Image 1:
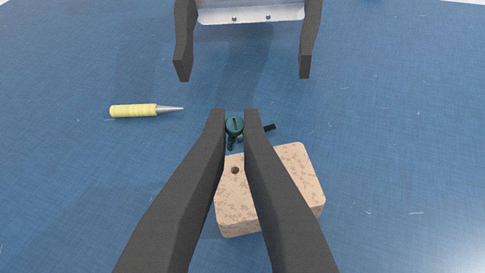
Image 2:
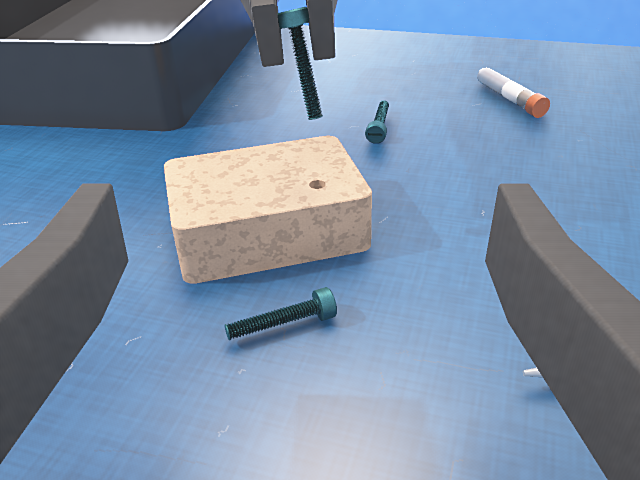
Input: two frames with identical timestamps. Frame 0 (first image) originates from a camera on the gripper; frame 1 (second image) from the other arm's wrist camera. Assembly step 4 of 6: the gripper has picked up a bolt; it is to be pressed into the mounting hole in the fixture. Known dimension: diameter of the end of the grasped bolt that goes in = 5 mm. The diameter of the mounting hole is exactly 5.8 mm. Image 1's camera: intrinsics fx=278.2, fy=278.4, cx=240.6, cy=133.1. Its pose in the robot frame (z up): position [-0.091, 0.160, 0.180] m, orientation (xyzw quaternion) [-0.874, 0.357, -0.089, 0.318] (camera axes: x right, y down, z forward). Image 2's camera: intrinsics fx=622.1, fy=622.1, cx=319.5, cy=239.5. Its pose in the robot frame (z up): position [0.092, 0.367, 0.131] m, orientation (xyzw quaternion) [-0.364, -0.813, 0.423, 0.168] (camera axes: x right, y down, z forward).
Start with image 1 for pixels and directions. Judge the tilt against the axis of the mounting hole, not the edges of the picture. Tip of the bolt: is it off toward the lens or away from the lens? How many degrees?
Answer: Away from the lens, 17°
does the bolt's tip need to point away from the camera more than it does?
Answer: no
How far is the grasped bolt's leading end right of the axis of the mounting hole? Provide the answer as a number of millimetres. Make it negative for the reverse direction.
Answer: -0.3
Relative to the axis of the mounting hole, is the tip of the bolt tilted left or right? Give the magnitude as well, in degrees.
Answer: 7° left
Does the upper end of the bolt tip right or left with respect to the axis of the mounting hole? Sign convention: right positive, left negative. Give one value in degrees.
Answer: 7
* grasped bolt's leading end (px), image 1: (230, 147)
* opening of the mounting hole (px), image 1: (234, 170)
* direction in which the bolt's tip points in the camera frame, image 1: [-0.09, 0.39, 0.91]
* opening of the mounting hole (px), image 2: (317, 184)
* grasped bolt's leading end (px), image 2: (315, 117)
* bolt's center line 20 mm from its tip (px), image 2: (301, 53)
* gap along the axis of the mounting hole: 24.7 mm
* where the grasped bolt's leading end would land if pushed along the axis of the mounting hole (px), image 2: (318, 185)
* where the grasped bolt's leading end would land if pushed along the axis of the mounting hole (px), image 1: (234, 169)
